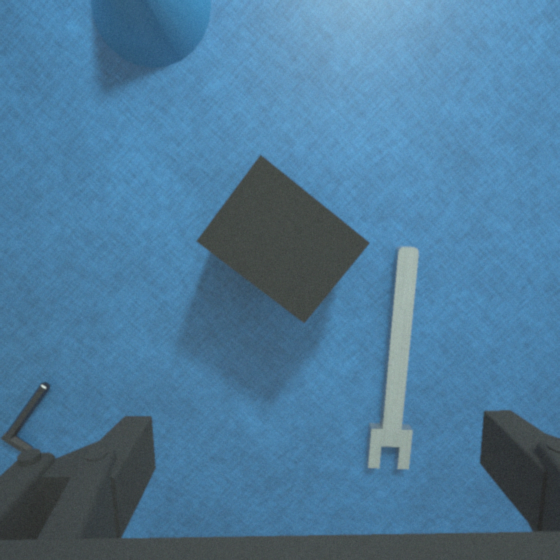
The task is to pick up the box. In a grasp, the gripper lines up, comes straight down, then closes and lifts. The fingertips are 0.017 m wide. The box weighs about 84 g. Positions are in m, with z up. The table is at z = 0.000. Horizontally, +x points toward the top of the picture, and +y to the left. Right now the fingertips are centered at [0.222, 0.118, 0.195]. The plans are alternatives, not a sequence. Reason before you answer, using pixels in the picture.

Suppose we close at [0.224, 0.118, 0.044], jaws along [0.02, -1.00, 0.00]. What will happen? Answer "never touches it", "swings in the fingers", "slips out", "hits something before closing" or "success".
Open fingertips: [224, 307] and [367, 305]
Their height above the table: 0.044 m
Way in: clear.
The fingers overlap it by 0.027 m from their tips.
They meet a corner or a slope.
That's too steep for friction to hold.
Answer: slips out

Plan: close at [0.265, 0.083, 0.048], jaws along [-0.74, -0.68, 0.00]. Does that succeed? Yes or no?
Open fingertips: [303, 188] and [400, 297]
Their height above the table: 0.048 m
Way in: a finger hits the box at [291, 179].
Answer: No
